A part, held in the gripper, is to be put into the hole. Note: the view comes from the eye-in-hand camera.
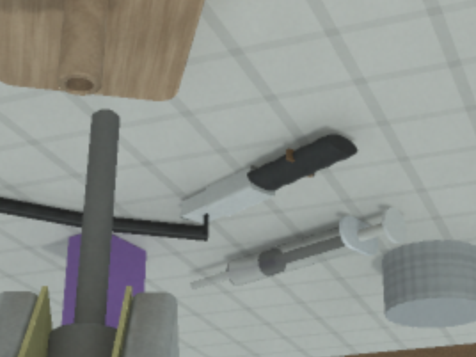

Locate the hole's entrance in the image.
(79, 85)
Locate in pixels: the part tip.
(106, 113)
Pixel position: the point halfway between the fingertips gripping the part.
(91, 326)
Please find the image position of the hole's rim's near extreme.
(79, 78)
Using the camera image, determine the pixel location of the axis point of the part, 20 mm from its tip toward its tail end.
(99, 204)
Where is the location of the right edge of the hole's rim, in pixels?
(93, 86)
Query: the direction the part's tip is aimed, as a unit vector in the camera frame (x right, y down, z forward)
[0.00, -0.89, 0.45]
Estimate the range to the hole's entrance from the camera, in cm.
21.6 cm
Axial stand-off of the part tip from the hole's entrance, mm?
12 mm
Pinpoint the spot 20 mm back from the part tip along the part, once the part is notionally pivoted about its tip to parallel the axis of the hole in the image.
(99, 206)
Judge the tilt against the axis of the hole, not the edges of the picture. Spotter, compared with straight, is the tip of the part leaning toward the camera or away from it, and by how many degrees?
Away from the camera, 3°
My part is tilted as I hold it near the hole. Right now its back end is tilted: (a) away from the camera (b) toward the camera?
b
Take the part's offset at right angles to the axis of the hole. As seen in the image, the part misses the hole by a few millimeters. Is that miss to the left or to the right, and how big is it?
To the right, 6 mm
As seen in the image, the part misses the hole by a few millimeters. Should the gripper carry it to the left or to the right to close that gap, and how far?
To the left, 6 mm
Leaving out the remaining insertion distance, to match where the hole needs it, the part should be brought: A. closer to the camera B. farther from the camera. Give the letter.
B
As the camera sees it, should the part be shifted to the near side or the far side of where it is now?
the far side
